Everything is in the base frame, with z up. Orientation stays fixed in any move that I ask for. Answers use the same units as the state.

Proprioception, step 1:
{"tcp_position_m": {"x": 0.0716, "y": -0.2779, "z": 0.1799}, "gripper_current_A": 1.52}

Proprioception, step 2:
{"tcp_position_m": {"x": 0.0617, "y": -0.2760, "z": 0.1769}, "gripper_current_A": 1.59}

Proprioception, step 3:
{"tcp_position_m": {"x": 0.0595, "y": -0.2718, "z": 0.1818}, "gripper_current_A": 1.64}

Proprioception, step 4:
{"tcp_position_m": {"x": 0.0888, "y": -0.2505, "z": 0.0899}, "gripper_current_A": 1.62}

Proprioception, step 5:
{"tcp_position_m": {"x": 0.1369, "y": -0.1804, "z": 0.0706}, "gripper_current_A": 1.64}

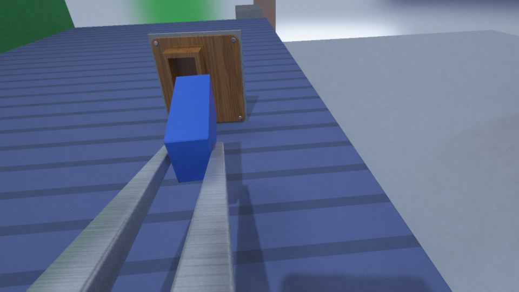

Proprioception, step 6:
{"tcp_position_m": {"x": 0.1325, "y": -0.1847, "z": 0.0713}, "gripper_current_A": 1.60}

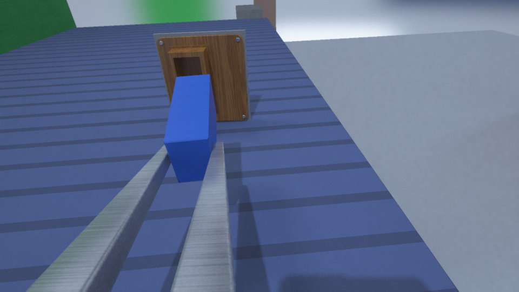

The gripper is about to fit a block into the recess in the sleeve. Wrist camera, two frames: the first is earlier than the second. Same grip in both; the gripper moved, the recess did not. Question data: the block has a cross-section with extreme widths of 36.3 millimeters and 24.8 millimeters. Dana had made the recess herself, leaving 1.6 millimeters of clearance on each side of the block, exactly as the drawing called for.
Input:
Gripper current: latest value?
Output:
1.60 A
